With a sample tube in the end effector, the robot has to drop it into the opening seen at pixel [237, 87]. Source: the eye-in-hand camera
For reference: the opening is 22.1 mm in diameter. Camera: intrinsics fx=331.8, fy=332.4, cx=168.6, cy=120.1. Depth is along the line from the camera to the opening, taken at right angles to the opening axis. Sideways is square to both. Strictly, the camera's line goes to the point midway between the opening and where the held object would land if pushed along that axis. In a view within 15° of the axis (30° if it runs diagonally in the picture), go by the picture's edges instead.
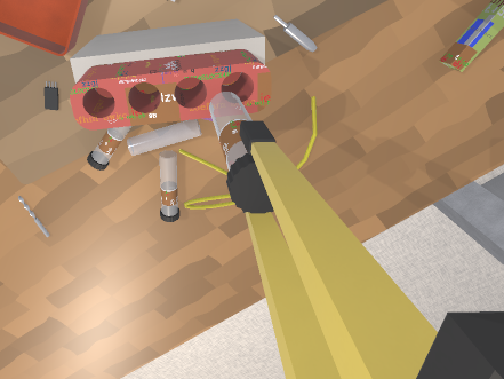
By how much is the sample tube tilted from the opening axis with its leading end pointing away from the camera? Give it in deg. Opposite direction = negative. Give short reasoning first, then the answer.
If it were straight, the sample tube would be seen about 23° from end-on
It's seen about 23° from end-on
Its tail end leans 23 - 23 = 0°
Final answer: 0
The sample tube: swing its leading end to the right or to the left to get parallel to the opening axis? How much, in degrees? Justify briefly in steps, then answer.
Leading end at [225, 106]
50 mm back along its center line: [240, 140]
If it were straight, that would be at [240, 140]
The difference has a component of 0.0 px to the left
At about 1.92 px/mm, that's 0.0 / 1.92 = 0.0 mm
Its tail end leans asin(0.0 / 50) = 0° that way
Final answer: 0°
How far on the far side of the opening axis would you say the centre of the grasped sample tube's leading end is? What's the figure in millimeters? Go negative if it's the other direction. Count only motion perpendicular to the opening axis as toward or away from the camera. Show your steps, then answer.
Leading end at [225, 106], opening at [237, 87]
Gap along the axis ≈ 7.5 mm
Pushed straight in, it lands at [223, 102]
Its miss has a component of 6.0 px further from the camera
Scale that way ≈ 1.36 px/mm
Offset = 6.0 / 1.36 = 4.4 mm
Final answer: 4.4
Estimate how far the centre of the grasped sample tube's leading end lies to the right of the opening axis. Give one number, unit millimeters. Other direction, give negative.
-12.8
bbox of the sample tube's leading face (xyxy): [210, 92, 239, 119]
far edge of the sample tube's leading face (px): [231, 117]
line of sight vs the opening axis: 21°
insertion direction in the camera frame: [-0.01, -0.40, 0.92]
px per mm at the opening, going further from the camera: 1.4
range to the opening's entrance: 23.0 cm
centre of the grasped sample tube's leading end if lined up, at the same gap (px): [239, 91]
